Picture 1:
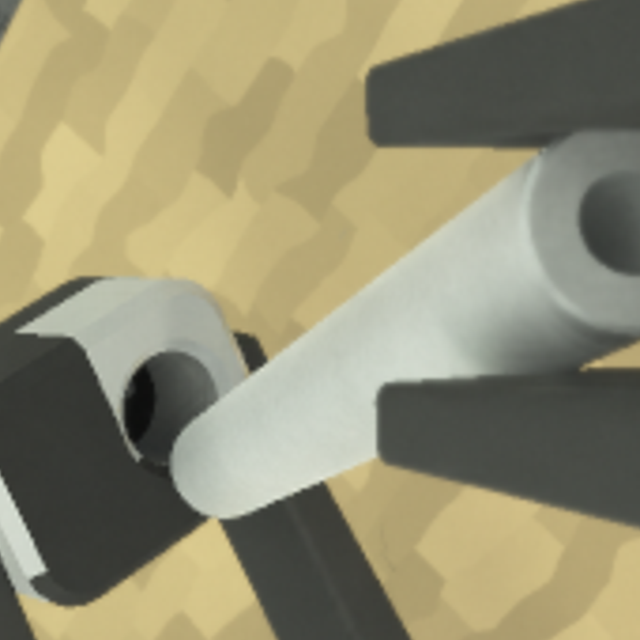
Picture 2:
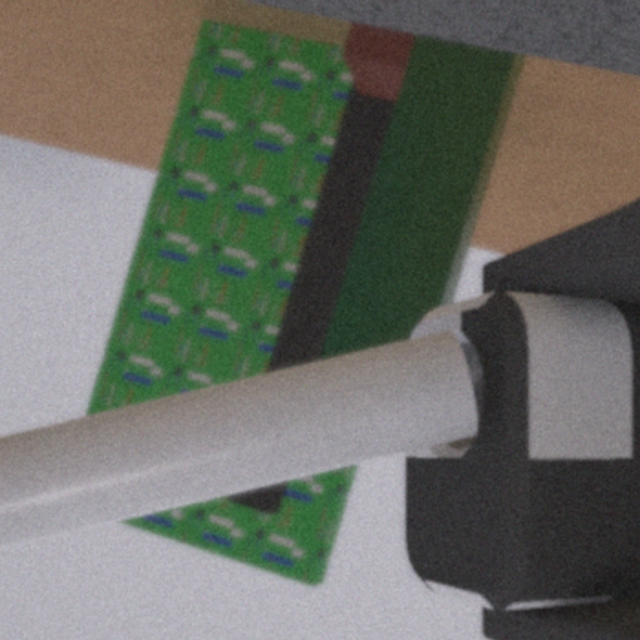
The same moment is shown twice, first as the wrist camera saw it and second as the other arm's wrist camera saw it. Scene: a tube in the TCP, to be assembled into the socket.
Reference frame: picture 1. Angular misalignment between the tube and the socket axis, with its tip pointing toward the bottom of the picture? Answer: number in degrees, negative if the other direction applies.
8
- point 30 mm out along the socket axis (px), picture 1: (332, 427)
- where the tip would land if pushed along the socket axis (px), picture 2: (482, 383)
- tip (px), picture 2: (461, 382)
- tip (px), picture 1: (223, 464)
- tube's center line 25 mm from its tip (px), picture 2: (247, 434)
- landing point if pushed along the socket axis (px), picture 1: (210, 462)
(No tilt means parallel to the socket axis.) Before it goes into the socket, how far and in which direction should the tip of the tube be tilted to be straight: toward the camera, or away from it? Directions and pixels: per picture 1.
24° toward the camera
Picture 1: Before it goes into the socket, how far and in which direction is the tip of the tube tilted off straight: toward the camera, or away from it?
24° away from the camera
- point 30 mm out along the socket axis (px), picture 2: (210, 389)
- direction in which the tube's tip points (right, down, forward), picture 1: [-0.12, 0.21, 0.97]
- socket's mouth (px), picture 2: (449, 395)
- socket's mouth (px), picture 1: (177, 408)
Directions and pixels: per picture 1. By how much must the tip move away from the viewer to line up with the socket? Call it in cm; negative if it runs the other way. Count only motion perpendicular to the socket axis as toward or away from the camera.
-0.55
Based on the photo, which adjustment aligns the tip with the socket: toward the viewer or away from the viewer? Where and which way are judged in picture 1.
toward
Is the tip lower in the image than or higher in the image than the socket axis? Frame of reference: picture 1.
lower
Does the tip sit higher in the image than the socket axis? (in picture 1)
no
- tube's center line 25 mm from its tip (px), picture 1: (267, 438)
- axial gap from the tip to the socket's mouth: 0.28 cm
